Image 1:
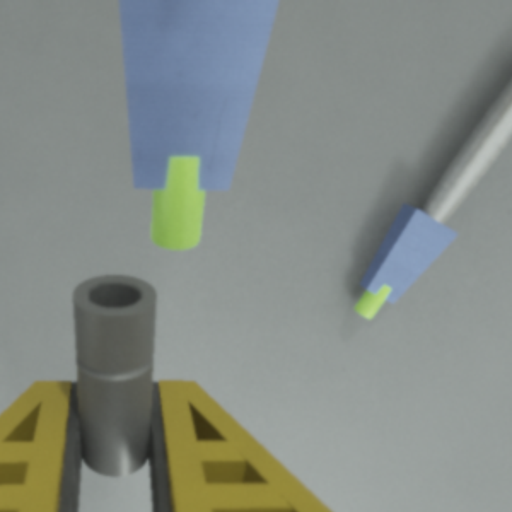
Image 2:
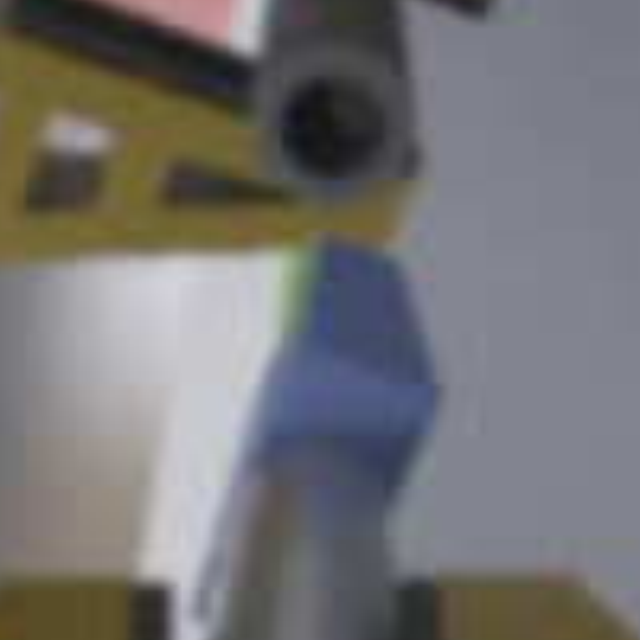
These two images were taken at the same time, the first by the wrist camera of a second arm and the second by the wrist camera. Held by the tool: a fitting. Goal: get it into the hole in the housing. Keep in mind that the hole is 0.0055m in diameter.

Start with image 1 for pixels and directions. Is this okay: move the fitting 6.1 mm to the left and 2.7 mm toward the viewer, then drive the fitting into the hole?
Yes. It's already straight, so go ahead.

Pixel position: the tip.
[174, 239]

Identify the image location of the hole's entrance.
[114, 294]

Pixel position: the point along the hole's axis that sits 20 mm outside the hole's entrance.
[114, 79]

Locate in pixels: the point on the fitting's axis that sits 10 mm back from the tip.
[183, 136]

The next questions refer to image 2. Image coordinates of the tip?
[331, 282]

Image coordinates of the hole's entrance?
[333, 128]

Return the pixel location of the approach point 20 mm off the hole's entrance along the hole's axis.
[333, 259]

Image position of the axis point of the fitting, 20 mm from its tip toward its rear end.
[317, 443]

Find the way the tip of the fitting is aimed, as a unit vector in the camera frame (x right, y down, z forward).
[0.02, -0.49, 0.87]

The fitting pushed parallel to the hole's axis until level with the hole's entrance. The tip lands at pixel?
[331, 249]

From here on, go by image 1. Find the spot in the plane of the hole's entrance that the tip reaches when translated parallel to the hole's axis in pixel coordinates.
[172, 283]
